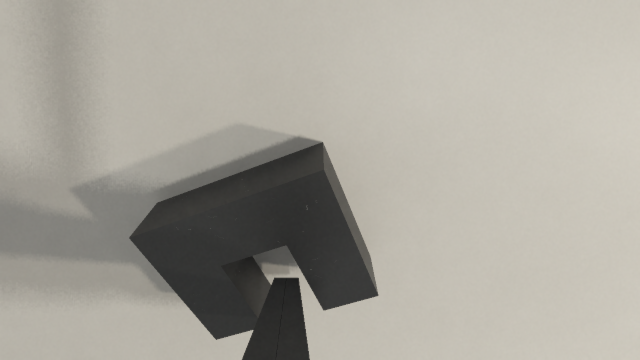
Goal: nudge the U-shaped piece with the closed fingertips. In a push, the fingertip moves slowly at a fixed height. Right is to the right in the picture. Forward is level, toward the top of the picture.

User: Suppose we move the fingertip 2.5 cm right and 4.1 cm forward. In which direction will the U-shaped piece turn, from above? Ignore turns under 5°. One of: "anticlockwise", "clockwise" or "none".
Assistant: anticlockwise

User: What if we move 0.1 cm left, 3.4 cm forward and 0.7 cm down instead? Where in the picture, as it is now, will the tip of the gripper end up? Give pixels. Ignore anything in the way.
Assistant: [281, 216]

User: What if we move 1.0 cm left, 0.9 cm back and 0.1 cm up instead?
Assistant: [267, 302]

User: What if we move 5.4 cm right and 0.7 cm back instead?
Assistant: [403, 296]

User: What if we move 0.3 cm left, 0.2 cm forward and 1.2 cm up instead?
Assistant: [278, 304]
